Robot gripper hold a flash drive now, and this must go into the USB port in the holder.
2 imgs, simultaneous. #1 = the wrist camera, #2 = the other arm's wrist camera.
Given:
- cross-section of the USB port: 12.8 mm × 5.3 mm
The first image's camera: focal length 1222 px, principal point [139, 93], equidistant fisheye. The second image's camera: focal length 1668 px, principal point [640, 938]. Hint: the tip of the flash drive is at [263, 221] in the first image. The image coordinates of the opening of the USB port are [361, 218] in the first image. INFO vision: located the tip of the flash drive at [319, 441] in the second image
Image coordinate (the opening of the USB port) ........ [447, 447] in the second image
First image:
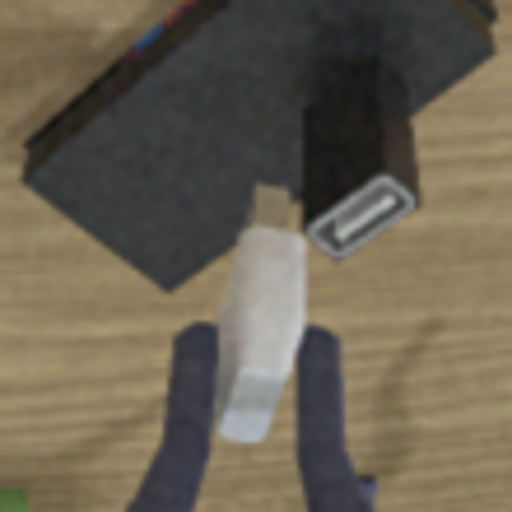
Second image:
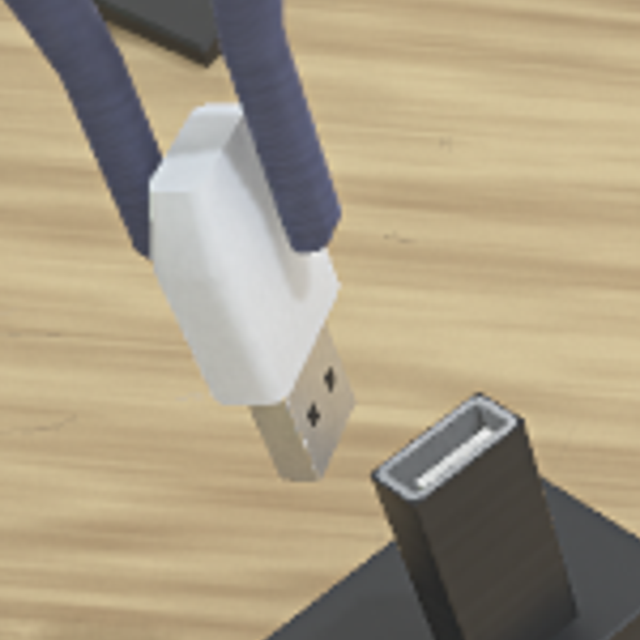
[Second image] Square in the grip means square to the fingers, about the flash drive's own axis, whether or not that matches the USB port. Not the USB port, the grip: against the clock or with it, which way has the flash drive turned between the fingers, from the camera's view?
with
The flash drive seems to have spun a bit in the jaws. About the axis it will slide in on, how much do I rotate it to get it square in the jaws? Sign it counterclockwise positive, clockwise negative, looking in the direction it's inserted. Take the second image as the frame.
12°
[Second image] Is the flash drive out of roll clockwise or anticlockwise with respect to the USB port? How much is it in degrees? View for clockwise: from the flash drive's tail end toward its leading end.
anticlockwise, 33°
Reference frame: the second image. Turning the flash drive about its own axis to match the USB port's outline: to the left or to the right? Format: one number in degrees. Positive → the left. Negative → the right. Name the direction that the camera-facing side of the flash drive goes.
33
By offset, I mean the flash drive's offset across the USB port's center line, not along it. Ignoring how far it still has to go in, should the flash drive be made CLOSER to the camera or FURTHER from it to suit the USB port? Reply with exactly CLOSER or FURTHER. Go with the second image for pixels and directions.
CLOSER
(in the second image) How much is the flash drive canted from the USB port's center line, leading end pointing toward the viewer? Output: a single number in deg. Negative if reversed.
0
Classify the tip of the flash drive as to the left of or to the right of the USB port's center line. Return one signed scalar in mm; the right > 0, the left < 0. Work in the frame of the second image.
-11.9
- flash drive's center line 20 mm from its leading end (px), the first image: [256, 328]
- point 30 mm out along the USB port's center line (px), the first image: [367, 385]
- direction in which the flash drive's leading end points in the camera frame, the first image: [0.12, -0.55, 0.83]
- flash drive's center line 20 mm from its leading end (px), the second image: [249, 271]
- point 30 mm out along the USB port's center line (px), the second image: [357, 179]
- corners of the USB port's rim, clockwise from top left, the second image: [384, 472], [476, 402], [509, 422], [416, 494]
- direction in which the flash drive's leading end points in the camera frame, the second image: [0.17, 0.53, 0.83]
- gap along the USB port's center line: 2.0 mm
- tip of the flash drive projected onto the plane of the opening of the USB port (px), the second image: [326, 457]
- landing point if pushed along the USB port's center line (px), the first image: [263, 211]
